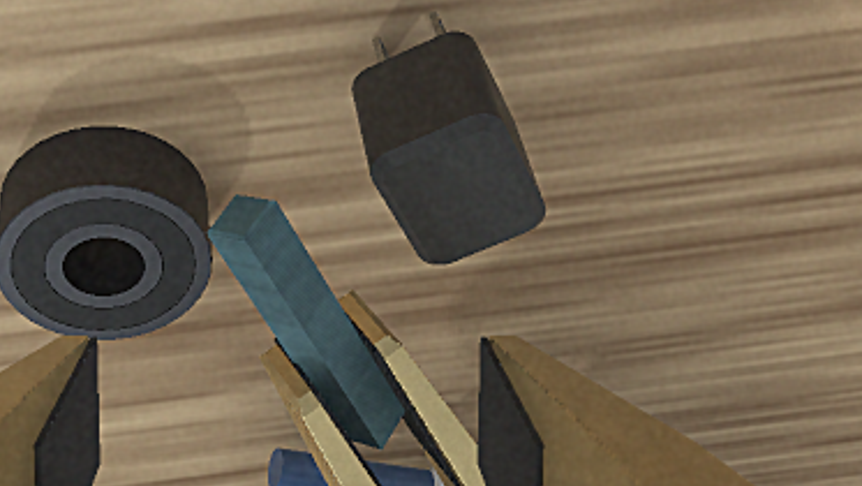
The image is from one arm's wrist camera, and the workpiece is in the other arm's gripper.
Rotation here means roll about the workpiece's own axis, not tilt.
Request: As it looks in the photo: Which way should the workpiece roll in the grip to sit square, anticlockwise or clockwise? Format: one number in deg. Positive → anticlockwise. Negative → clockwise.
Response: -28

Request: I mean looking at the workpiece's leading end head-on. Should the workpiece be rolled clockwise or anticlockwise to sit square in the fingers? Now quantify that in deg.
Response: Clockwise, 28°

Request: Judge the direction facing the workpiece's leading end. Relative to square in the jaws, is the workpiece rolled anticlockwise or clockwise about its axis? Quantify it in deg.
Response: Anticlockwise, 28°

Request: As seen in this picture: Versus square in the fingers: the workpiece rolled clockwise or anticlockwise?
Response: Anticlockwise
